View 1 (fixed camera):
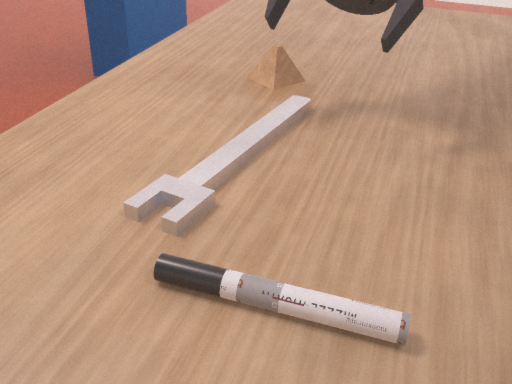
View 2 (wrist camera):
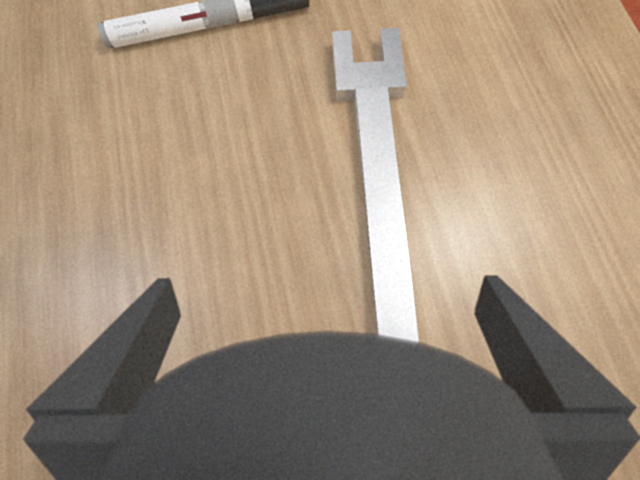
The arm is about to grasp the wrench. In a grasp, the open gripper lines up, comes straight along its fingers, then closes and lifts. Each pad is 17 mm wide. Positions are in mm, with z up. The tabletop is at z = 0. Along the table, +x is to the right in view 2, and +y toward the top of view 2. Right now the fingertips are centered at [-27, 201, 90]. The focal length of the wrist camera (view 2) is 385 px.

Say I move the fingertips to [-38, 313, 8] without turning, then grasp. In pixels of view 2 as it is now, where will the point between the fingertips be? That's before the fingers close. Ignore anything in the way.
[307, 131]

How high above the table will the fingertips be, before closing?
8 mm

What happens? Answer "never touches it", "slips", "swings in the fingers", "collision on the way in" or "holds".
collision on the way in

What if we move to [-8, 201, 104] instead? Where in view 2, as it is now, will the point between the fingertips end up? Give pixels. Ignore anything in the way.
[389, 288]

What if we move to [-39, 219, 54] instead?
[298, 266]

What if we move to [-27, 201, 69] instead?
[326, 303]
